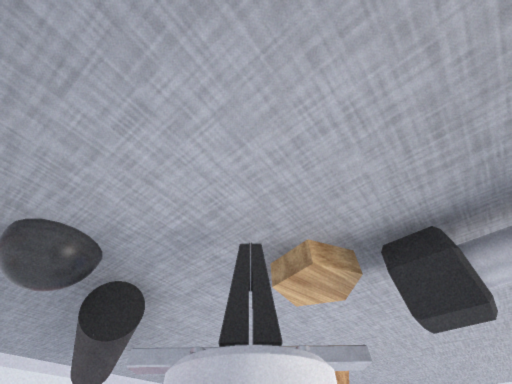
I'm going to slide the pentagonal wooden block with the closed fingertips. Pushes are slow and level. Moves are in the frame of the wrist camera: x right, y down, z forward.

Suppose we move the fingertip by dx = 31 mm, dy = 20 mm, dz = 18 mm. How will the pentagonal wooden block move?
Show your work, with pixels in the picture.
The push goes from (250, 247) to (301, 272).
In the picture, it goes mostly right.
The center of mass is at (314, 275). Projected to the push's height, it's at (316, 281).
The push's line passes through the center of mass.
Pushing right, through the center of mass, slides it with almost no turn.
Answer: It slides along with almost no turn.
